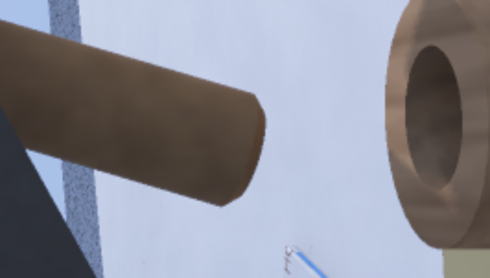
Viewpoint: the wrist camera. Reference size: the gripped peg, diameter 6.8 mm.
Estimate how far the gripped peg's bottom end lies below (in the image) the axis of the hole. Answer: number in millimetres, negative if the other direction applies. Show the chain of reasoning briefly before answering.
Tip at [248, 153], hole at [432, 117]
Gap along the axis ≈ 6.1 mm
Pushed straight in, it lands at [355, 153]
Its miss has a component of 35.0 px down in the image
Scale that way ≈ 18.62 px/mm
Offset = 35.0 / 18.62 = 1.9 mm
So: 1.9
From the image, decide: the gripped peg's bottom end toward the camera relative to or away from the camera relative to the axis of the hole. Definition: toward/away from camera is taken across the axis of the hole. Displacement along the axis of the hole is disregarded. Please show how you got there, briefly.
Tip at [248, 153], hole at [432, 117]
Gap along the axis ≈ 6.1 mm
Pushed straight in, it lands at [355, 153]
Its miss has a component of 78.1 px away from the camera
Scale that way ≈ 6.85 px/mm
Offset = 78.1 / 6.85 = 11.4 mm
So: away
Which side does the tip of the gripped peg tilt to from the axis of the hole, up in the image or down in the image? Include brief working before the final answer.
Tip at [248, 153]
10 mm back along its center line: [79, 103]
If it were straight, that would be at [74, 154]
The difference has a component of 50.6 px up in the image
At about 17.47 px/mm, that's 50.6 / 17.47 = 2.9 mm
Its rear end leans asin(2.9 / 10) = 17° that way, so its tip points down in the image
So: down
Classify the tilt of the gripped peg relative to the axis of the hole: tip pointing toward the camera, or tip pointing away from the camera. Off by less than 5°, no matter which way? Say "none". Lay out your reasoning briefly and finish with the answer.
If it were straight, the gripped peg would be seen about 74° from end-on
It's seen about 76° from end-on
Its rear end leans 76 - 74 = 2° away from the camera, so its tip points toward the camera
So: none
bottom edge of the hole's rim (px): [435, 190]
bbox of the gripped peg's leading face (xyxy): [232, 109, 265, 198]
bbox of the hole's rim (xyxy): [405, 45, 462, 190]
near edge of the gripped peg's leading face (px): [260, 153]
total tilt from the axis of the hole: 17°
